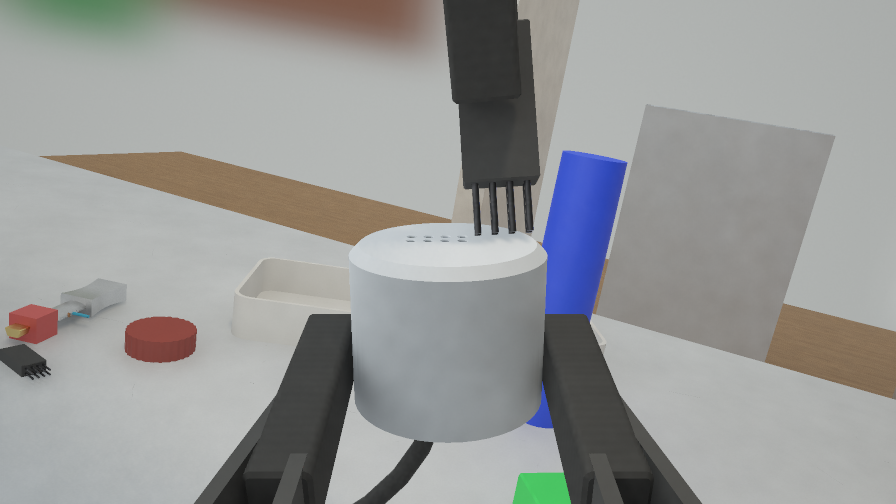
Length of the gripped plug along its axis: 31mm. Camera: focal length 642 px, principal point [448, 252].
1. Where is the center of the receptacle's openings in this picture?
[437, 238]
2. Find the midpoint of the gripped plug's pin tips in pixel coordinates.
[503, 233]
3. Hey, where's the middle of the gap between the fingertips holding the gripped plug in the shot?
[491, 97]
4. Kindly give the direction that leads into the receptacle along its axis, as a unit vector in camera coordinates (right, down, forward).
[0.00, 0.97, 0.26]
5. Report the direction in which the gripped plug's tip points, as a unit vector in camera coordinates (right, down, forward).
[0.06, 0.99, -0.09]
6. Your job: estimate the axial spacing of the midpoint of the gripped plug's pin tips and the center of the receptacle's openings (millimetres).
1.0
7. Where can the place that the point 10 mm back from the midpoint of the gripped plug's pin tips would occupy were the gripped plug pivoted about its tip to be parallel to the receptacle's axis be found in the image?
[505, 165]
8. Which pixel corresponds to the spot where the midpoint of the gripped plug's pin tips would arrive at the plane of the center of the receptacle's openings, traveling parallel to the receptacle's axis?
[503, 239]
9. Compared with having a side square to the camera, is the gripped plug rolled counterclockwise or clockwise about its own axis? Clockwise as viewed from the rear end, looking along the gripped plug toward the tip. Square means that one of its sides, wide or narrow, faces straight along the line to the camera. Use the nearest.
Counterclockwise
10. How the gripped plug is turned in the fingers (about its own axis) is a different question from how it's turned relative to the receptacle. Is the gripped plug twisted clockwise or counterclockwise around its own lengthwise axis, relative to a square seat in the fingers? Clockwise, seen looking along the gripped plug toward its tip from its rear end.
Counterclockwise
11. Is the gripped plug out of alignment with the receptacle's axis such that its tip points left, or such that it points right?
Right
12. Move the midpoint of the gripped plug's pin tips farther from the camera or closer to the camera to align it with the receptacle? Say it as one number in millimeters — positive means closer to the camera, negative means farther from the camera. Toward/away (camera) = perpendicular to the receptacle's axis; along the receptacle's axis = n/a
-0.3
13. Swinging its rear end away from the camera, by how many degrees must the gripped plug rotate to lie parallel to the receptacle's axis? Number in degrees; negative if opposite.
-20
